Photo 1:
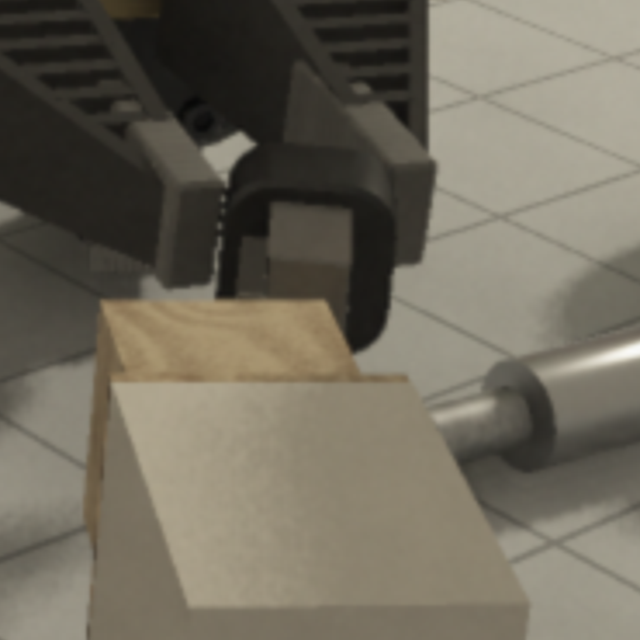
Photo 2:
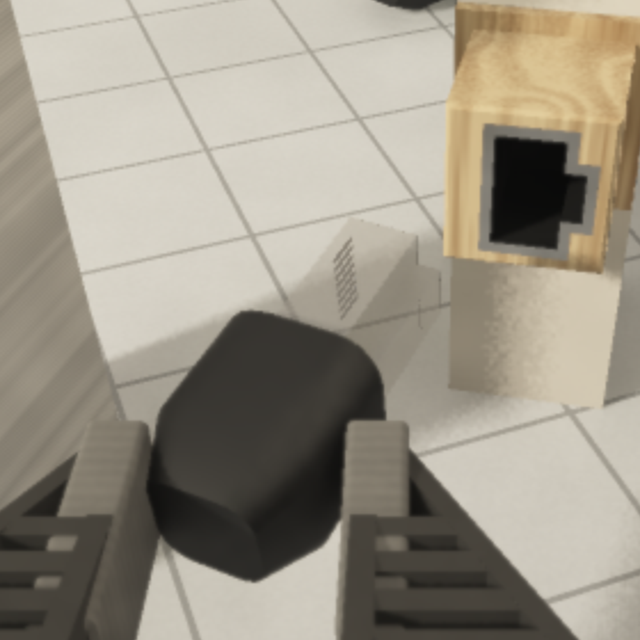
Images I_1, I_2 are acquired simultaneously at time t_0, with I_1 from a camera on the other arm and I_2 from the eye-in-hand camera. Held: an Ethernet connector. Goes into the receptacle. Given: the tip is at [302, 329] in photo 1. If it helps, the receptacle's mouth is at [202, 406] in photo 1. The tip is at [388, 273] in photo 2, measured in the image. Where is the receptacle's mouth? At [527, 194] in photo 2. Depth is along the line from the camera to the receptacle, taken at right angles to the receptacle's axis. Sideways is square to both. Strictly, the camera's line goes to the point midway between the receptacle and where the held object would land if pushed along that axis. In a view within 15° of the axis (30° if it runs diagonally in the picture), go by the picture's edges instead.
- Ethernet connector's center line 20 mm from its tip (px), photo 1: [306, 252]
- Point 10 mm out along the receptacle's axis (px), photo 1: [178, 346]
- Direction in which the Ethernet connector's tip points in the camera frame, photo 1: [-0.07, 0.22, -0.97]
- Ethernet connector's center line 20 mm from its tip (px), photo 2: [284, 421]
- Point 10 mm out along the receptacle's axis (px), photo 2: [512, 251]
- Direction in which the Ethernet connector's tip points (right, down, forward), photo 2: [0.43, -0.73, 0.53]
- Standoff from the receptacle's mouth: 14.6 mm
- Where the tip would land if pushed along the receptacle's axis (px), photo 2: [419, 189]
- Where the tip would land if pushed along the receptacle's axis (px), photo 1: [344, 415]
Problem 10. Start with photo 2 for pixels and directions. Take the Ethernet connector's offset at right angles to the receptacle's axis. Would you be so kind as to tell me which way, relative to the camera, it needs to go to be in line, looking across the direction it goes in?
Toward the camera
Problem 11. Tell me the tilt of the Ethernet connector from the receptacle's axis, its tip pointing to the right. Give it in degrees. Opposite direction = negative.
+12
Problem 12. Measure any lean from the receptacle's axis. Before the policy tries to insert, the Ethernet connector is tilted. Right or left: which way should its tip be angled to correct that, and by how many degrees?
Left, 12 degrees
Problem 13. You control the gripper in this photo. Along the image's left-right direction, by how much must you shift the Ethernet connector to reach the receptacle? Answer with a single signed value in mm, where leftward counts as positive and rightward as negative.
-10.5 mm
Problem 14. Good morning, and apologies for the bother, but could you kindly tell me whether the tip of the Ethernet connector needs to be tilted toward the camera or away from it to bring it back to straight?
Away
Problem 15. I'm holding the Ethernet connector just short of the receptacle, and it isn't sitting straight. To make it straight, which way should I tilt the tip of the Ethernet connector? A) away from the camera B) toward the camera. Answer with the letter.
A
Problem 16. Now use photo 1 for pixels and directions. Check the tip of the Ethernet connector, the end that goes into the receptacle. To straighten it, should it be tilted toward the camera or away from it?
Away from it
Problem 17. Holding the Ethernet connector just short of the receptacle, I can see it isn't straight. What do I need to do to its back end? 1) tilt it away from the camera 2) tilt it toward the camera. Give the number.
2
